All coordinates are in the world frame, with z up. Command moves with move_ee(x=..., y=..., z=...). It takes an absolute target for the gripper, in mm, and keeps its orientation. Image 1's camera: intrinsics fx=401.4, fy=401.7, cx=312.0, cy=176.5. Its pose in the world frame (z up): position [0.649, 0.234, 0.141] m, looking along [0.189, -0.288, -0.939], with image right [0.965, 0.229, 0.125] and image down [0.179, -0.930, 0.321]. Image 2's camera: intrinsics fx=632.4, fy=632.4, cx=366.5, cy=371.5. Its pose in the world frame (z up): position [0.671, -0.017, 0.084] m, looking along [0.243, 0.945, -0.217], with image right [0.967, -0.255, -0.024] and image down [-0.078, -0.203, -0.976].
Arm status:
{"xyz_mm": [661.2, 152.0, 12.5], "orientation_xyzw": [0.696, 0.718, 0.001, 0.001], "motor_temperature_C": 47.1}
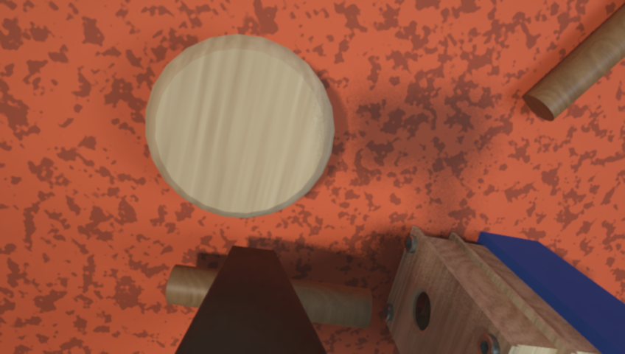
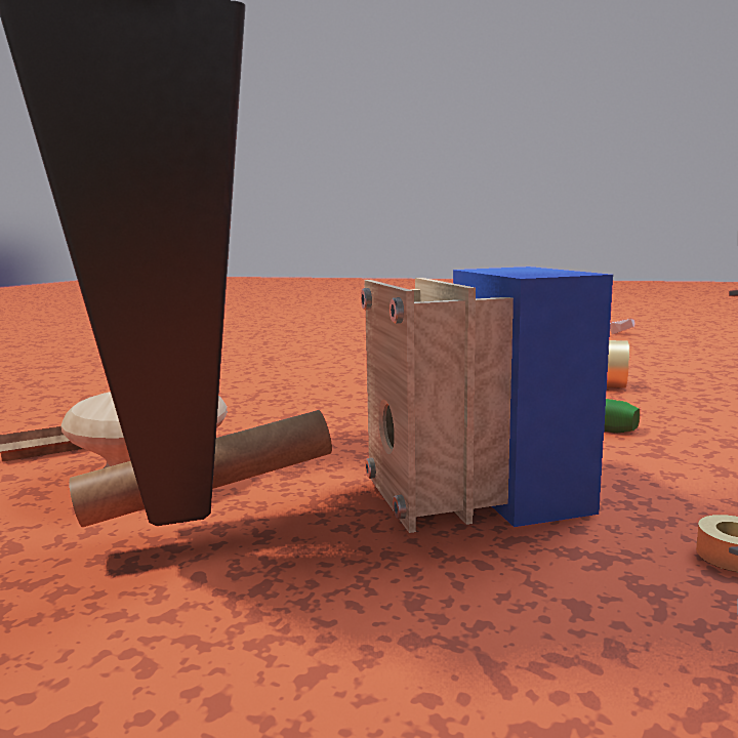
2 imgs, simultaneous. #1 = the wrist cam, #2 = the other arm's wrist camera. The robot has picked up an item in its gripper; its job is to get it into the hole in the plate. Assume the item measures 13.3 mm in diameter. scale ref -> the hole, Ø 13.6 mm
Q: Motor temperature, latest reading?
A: 47.1 C

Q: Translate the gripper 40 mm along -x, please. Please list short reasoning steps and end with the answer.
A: Now at [661.2, 152.0, 12.5]
Move by [-40.0, 0.0, 0.0]
x: 661.2 - 40.0 = 621.2
y: 152.0 + 0.0 = 152.0
z: 12.5 + 0.0 = 12.5
So: move_ee(x=621.2, y=152.0, z=12.5)

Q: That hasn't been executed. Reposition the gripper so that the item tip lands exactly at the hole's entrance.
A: move_ee(x=680.4, y=153.4, z=11.7)
